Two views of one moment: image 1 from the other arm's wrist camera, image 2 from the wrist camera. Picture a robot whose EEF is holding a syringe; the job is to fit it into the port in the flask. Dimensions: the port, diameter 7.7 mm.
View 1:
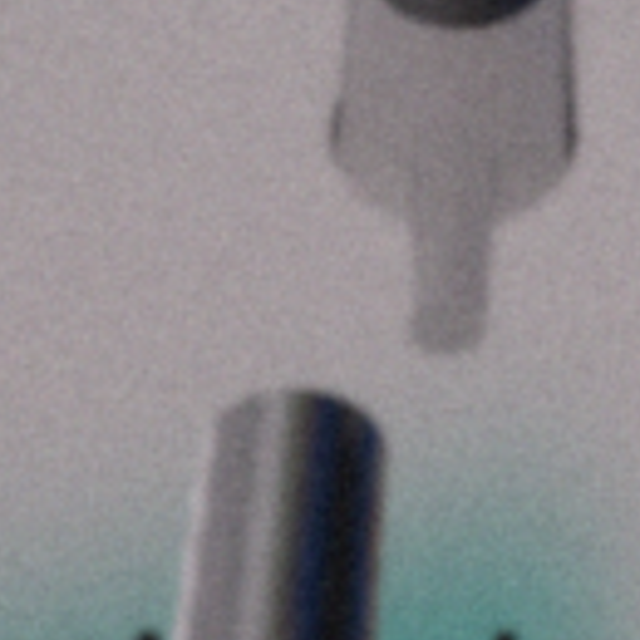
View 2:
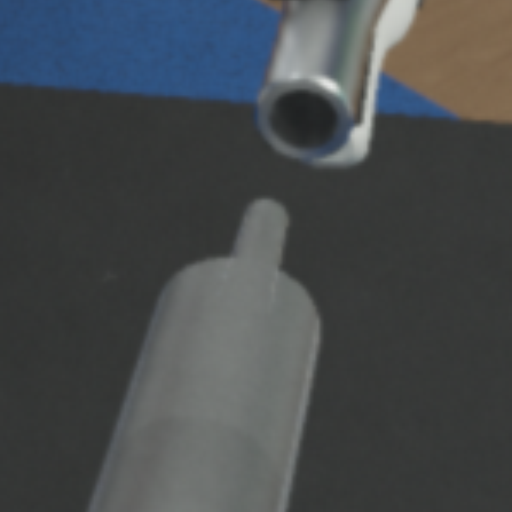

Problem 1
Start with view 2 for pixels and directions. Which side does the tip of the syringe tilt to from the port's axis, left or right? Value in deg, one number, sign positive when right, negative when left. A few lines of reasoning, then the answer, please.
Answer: Tip at (266, 216)
30 mm back along its center line: (221, 389)
If it were straight, that would be at (221, 389)
The difference has a component of 0.6 px left
At about 10.46 px/mm, that's 0.6 / 10.46 = 0.1 mm
Its tail end leans asin(0.1 / 30) = 0° that way
Answer: 0
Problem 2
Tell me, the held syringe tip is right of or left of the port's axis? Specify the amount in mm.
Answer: Left, 1.3 mm
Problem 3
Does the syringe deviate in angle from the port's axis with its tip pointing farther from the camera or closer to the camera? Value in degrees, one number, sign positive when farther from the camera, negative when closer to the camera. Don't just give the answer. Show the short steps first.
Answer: Tip at (266, 216)
30 mm back along its center line: (221, 389)
If it were straight, that would be at (221, 389)
The difference has a component of 0.0 px closer to the camera
At about 8.01 px/mm, that's 0.0 / 8.01 = 0.0 mm
Its tail end leans asin(0.0 / 30) = 0° that way
Answer: 0
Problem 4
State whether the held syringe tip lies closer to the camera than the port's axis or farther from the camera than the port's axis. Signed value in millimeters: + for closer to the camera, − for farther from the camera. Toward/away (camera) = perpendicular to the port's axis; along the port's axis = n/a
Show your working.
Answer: View 2: tip at (266, 216), port at (303, 119)
View 1: tip at (447, 328), port at (295, 451)
Let g be the gap along the axis, d the offset away from view 2's camera, and s the offset to the right in view 2
s ≈ -1.3 mm
In view 2 it looks 11.4 mm out along the axis: 0.53 g + 0.85 d + 0.01 s = 11.4
In view 1 it looks 8.4 mm across the axis (right is positive): 0.88 d + 0.48 s = 8.4
Solving: g = 5.1 mm, d = 10.3 mm
Answer: -10.3
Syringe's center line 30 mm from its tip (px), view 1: (457, 48)
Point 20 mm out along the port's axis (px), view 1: (317, 241)
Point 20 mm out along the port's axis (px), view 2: (278, 221)
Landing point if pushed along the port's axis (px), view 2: (273, 191)
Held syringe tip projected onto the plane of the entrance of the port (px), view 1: (445, 384)
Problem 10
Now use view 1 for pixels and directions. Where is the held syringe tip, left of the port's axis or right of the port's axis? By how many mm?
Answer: Right, 8.6 mm
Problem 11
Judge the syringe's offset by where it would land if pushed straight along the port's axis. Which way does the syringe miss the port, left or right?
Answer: right
